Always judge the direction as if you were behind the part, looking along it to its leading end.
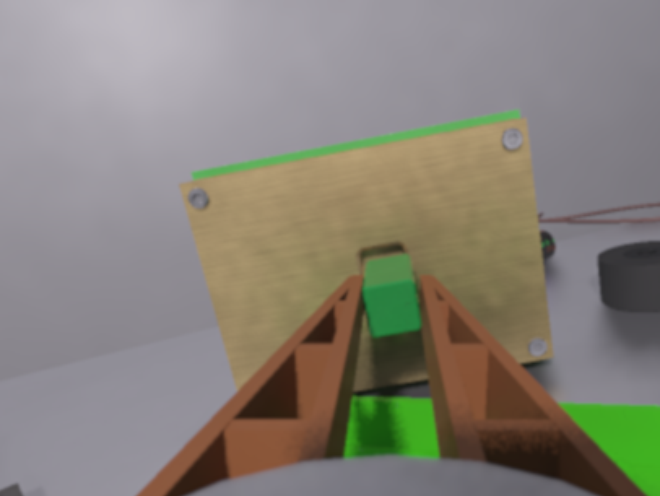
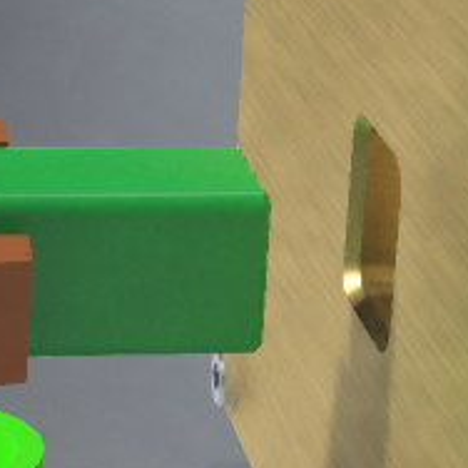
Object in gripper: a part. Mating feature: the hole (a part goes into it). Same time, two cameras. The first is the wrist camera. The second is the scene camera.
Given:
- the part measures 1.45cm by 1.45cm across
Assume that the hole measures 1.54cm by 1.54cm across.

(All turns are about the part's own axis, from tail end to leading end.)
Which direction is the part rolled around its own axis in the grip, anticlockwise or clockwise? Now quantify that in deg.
10 degrees anticlockwise
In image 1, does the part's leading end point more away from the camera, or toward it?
away
